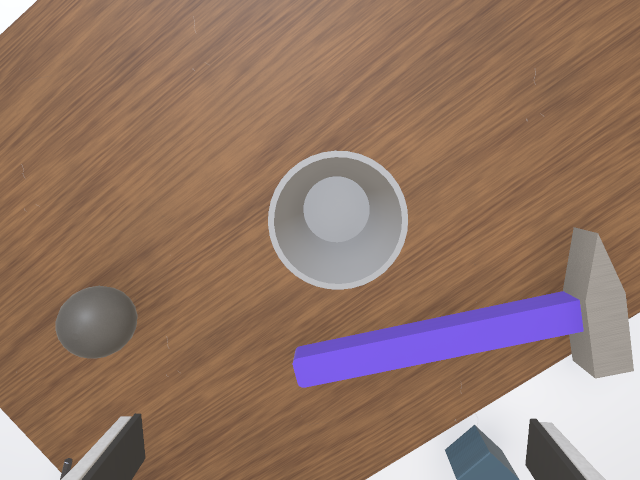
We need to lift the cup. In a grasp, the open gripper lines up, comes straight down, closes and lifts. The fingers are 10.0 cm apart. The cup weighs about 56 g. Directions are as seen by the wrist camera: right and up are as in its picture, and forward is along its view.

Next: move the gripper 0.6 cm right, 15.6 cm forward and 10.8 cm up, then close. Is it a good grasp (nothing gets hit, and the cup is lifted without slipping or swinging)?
No
